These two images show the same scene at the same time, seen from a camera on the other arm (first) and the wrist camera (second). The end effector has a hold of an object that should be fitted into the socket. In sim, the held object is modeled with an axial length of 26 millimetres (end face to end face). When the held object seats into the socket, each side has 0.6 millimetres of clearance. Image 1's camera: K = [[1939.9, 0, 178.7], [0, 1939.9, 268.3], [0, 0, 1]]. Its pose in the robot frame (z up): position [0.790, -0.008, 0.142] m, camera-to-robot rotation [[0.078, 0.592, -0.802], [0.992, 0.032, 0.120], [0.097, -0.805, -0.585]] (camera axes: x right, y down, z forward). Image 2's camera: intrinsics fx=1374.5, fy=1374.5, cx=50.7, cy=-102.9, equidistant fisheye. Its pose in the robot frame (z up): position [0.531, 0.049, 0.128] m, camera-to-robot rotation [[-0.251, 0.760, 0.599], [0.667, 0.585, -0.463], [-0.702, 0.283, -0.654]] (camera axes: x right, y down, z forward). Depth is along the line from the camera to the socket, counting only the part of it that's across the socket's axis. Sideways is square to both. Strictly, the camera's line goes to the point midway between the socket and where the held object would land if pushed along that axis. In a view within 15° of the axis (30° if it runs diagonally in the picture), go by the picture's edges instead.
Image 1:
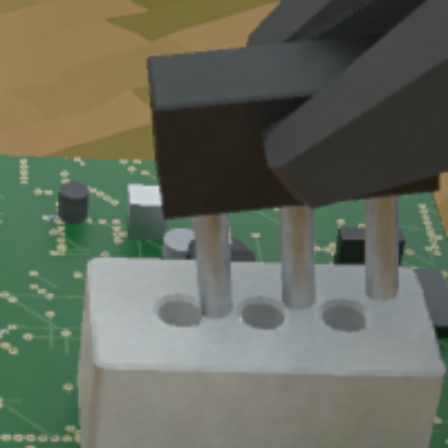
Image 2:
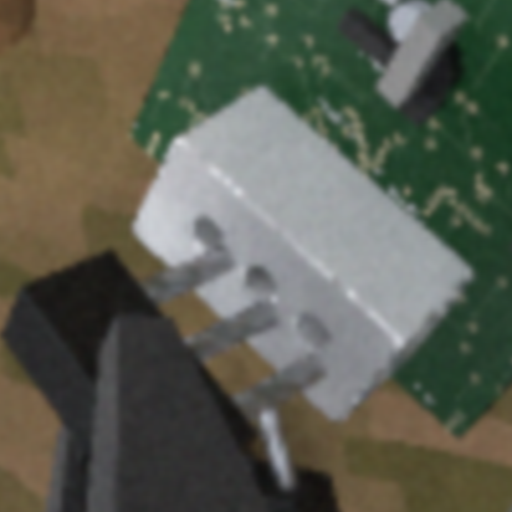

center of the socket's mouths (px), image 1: [263, 312]
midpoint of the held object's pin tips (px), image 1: [299, 300]
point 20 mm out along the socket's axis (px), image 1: [290, 137]
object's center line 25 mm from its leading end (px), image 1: [291, 76]
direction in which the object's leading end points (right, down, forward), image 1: [0.06, 0.80, 0.60]
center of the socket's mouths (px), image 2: [257, 284]
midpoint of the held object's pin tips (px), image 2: [269, 312]
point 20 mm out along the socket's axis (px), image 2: [134, 376]
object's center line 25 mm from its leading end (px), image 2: [85, 404]
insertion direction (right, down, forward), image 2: [0.70, -0.28, 0.65]
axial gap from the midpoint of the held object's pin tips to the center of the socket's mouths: 1.7 mm
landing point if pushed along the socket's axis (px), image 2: [279, 304]
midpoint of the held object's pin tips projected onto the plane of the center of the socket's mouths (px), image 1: [296, 314]
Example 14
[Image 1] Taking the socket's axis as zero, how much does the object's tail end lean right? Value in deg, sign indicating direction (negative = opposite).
-9
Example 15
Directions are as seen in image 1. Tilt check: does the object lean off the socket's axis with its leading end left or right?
right
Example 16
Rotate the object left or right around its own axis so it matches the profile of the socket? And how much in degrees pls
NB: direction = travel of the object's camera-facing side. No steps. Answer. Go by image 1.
left, 1 degree
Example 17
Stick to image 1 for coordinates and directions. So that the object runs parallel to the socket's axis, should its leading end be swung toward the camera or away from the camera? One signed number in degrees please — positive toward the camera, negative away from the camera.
2
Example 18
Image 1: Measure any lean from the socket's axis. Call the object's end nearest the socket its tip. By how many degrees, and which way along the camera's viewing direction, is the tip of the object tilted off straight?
2° away from the camera
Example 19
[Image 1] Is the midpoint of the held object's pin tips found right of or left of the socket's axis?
right
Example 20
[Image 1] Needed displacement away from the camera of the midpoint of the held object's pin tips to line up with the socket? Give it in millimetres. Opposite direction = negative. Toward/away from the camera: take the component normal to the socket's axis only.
-0.7
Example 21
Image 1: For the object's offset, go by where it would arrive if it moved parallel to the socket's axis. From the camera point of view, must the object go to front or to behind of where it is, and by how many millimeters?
To front, 0.7 mm
